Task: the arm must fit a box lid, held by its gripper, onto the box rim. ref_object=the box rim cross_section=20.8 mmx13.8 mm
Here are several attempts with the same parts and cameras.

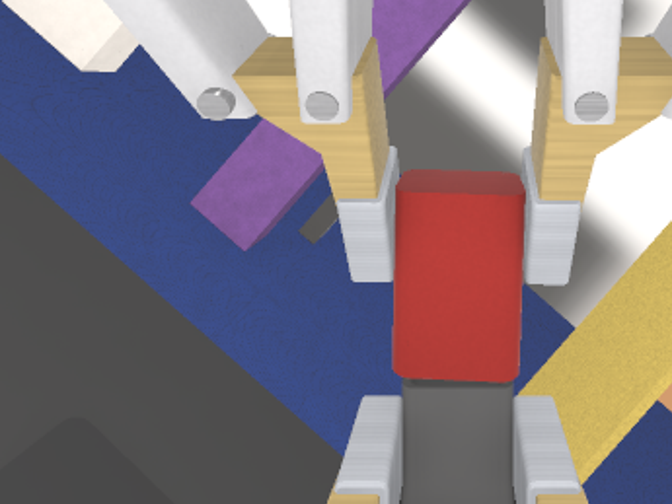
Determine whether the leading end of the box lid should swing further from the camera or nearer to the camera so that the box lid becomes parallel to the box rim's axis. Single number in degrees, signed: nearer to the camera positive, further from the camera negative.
3
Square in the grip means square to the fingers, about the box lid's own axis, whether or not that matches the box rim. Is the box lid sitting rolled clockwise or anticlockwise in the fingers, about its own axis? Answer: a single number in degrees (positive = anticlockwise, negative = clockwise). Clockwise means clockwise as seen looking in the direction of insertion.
0
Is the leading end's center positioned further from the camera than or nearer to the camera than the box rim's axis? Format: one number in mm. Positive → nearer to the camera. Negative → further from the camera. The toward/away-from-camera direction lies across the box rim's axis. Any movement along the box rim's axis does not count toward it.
0.0

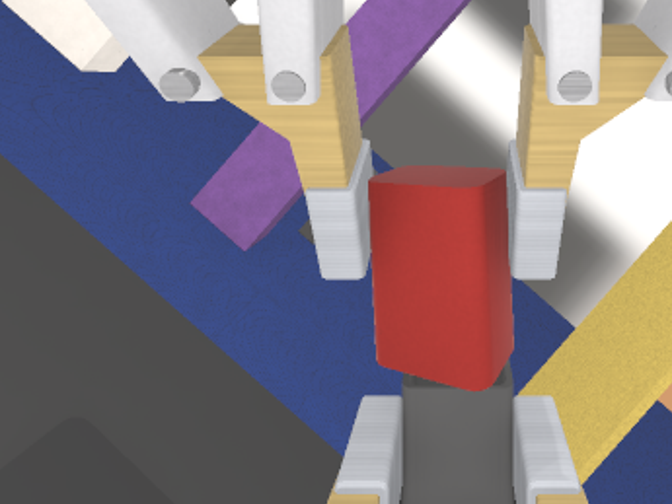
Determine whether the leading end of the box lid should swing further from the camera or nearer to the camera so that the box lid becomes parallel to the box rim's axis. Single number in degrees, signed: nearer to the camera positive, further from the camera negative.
0
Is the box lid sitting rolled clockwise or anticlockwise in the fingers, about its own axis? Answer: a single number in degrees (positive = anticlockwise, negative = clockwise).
-26
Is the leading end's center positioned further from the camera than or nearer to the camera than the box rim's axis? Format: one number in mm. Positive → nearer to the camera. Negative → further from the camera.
2.7

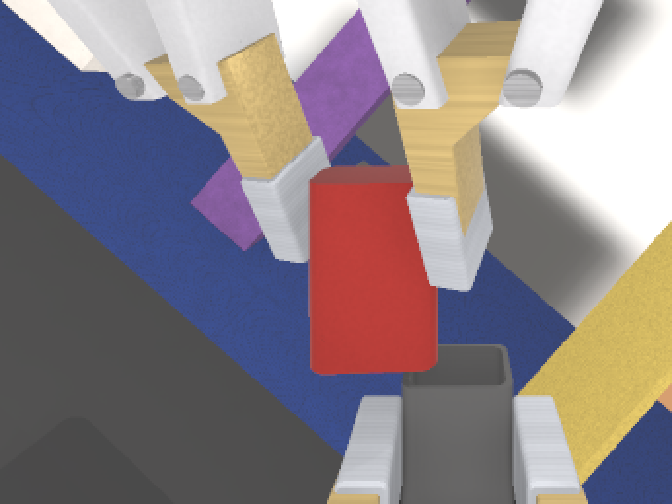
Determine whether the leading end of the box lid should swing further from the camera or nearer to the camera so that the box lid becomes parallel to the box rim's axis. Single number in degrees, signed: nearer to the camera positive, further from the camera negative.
0
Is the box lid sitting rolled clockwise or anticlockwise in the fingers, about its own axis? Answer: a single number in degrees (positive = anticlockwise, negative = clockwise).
23

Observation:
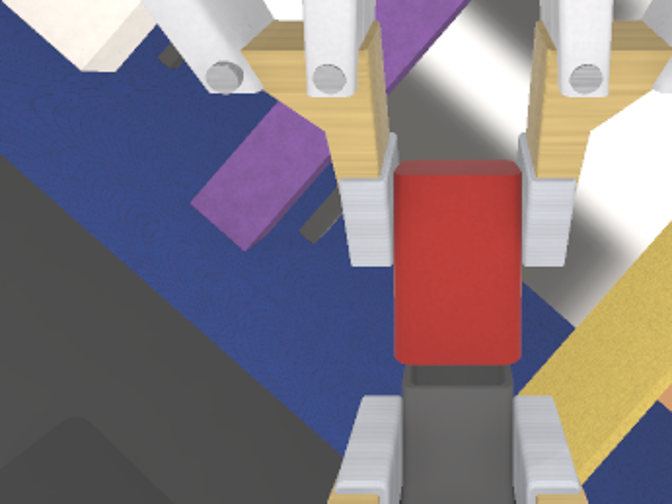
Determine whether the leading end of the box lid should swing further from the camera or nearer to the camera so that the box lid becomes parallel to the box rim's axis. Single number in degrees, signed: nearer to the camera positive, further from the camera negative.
0
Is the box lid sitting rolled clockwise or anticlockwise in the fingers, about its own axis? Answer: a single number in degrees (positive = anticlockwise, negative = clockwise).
0
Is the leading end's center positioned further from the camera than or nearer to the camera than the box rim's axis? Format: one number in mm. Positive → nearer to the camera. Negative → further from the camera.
0.0

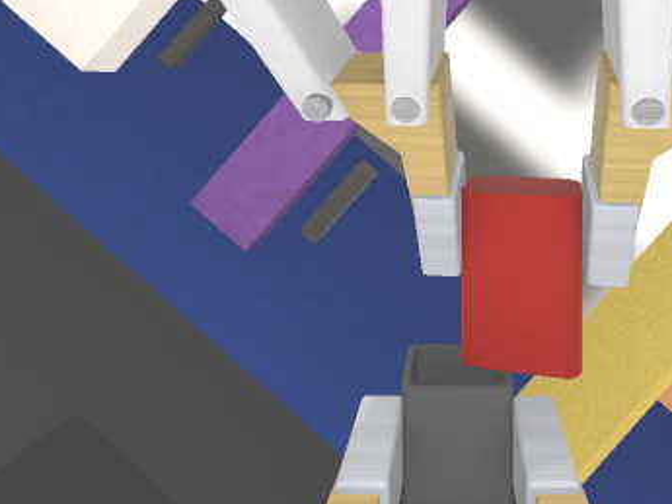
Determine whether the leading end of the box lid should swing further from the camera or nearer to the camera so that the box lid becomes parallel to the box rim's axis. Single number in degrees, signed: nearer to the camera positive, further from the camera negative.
0
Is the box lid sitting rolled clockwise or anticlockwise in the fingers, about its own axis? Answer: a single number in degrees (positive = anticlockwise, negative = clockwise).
-4
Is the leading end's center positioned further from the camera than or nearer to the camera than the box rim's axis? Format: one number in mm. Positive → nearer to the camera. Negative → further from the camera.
-5.9

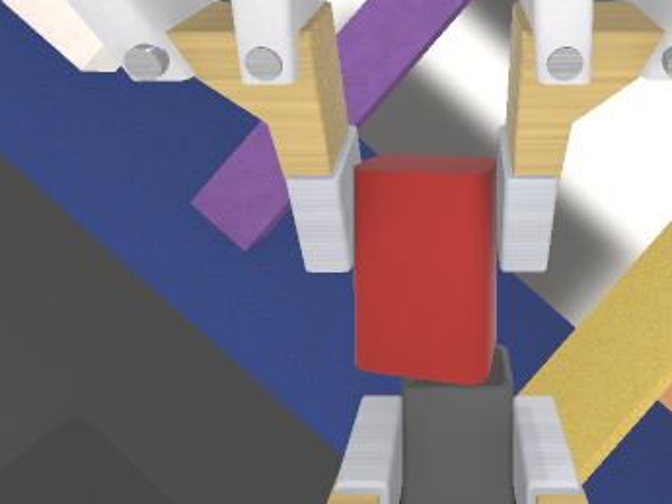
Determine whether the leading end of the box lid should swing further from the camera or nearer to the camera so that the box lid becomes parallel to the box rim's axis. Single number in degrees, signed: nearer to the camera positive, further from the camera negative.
0
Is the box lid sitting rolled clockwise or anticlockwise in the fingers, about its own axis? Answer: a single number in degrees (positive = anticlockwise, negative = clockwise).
-11
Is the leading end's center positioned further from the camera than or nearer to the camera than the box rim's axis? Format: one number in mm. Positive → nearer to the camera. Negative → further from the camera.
6.6

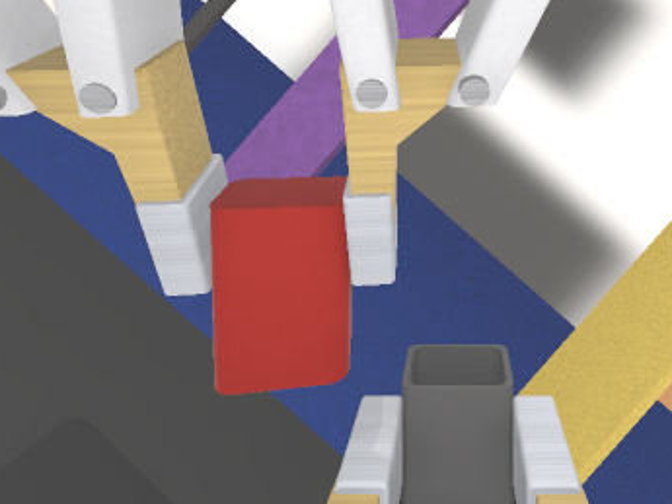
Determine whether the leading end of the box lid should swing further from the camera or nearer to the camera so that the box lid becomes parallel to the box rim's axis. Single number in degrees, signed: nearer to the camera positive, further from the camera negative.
6
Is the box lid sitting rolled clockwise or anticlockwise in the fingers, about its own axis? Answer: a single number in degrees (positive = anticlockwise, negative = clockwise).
6
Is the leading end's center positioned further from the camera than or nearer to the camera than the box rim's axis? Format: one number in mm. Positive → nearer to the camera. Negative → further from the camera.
-6.4

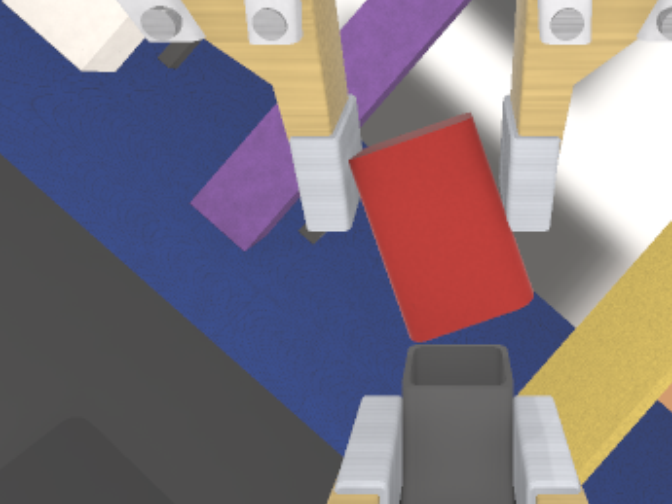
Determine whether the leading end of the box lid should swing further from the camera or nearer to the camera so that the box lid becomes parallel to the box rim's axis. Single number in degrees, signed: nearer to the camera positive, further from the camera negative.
0
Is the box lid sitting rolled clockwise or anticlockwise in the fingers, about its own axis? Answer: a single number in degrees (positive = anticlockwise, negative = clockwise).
0
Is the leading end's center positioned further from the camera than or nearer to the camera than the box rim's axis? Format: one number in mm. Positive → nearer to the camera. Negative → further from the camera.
2.2
